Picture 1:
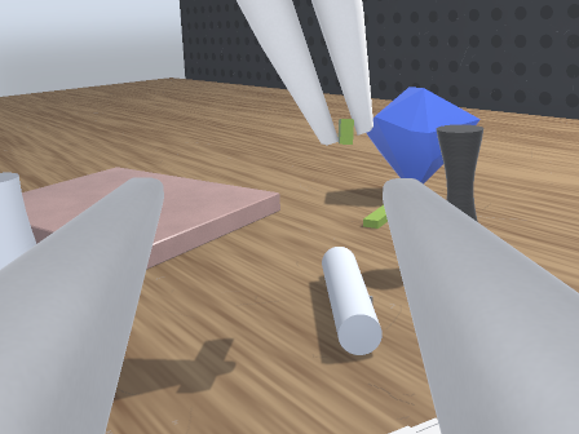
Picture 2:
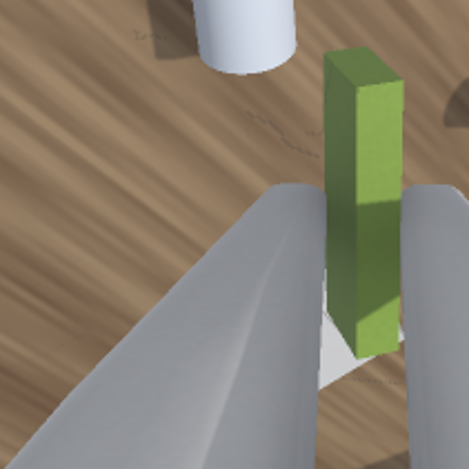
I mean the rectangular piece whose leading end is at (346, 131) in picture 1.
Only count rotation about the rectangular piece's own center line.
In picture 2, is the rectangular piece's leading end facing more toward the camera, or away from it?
Away
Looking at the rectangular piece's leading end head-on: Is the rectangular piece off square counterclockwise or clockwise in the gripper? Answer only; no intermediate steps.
Clockwise
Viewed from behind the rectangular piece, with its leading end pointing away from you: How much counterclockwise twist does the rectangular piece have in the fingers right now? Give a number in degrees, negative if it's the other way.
21
